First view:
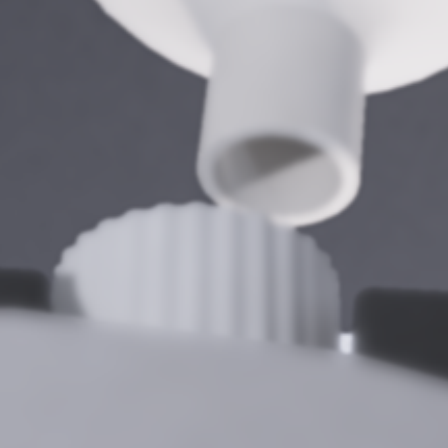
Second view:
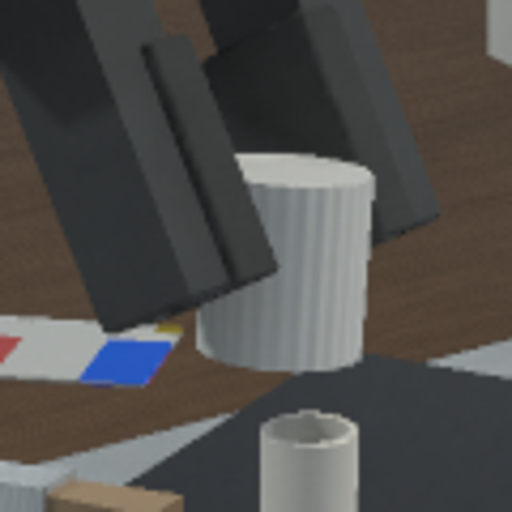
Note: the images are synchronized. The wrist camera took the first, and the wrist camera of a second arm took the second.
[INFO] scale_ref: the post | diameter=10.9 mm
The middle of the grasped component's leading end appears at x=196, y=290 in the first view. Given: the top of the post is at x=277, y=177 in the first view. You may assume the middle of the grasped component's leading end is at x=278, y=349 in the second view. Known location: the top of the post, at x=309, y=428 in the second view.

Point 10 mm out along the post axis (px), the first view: x=265, y=300
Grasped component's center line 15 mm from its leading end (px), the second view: x=286, y=213
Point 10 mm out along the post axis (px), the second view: x=309, y=343
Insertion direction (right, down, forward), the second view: [-0.02, 0.91, 0.41]
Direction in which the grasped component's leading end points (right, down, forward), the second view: [-0.07, 0.94, 0.34]
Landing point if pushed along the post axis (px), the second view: x=278, y=438
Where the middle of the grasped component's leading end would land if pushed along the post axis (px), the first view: x=212, y=163
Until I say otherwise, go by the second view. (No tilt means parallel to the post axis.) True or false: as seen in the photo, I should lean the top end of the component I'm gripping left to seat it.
True
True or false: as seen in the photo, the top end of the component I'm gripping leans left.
False
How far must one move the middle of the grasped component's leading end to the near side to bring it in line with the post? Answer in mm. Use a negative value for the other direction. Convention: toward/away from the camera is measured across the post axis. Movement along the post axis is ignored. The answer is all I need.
-2.9
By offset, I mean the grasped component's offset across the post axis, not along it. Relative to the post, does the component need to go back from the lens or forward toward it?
Back from the lens, 2.9 mm.
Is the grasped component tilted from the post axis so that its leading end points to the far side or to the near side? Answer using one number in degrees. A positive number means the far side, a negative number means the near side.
-4
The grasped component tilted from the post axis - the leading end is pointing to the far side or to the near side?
Near side
